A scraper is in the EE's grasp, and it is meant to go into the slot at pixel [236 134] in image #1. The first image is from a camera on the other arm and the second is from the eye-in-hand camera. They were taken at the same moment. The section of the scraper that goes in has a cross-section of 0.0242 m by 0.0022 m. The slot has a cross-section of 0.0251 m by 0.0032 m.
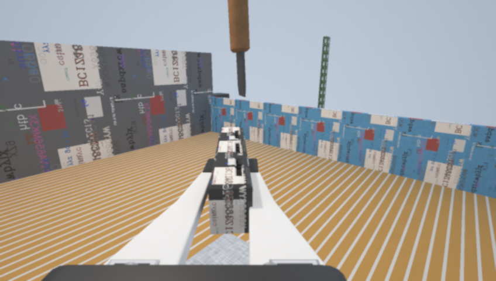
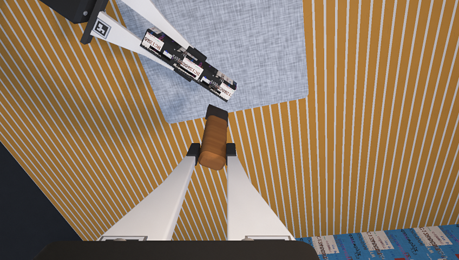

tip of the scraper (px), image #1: [242, 96]
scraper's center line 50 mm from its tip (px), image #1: [239, 34]
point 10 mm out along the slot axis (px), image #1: [236, 122]
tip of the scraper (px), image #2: [218, 108]
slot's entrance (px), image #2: [211, 87]
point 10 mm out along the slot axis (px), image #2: [210, 90]
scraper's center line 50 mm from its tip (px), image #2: [215, 129]
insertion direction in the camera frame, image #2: [0.05, -0.50, 0.87]
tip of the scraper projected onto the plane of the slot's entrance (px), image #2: [220, 98]
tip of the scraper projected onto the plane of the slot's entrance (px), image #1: [242, 129]
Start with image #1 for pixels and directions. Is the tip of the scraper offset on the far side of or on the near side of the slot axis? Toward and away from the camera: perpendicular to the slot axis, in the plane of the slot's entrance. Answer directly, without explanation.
far side
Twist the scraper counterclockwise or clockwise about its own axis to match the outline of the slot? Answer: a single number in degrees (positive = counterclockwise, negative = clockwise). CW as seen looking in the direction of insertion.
-10
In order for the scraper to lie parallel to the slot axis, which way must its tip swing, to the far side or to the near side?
far side
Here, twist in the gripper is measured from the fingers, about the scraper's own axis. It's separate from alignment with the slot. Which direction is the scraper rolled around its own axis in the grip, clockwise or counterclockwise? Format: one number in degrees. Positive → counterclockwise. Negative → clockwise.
-24
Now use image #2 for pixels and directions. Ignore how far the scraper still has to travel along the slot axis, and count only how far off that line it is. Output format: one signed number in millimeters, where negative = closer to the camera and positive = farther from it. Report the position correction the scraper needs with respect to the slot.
-9.9
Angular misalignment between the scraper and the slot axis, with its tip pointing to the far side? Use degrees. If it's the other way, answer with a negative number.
2
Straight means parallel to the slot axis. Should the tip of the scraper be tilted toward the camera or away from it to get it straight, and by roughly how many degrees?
Toward the camera, 2°
